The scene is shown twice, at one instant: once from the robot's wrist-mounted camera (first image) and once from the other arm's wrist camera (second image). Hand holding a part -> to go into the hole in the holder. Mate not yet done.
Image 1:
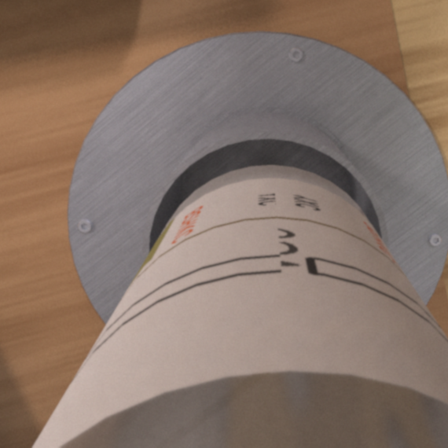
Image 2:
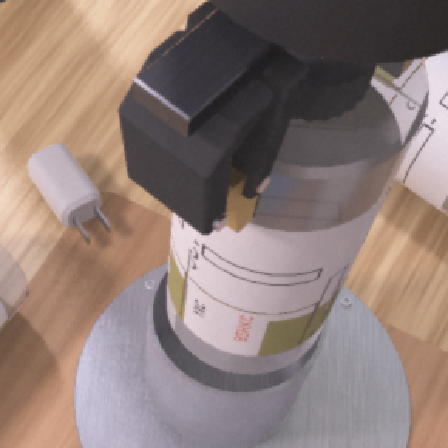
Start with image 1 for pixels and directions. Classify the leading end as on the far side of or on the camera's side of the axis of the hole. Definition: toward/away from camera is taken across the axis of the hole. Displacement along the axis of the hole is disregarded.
Far side

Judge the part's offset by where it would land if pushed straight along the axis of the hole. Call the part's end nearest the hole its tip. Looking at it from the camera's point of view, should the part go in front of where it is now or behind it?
front
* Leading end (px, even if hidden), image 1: (270, 273)
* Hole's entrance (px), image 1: (268, 254)
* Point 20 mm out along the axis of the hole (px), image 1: (268, 280)
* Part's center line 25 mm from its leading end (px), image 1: (271, 312)
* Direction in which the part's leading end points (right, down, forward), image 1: [-0.09, -0.26, 0.96]
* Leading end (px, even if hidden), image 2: (245, 303)
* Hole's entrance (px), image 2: (237, 313)
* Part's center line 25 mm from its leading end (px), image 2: (253, 271)
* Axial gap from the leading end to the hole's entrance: 10.5 mm
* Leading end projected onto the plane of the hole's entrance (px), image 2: (241, 315)
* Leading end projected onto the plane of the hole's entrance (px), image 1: (269, 260)
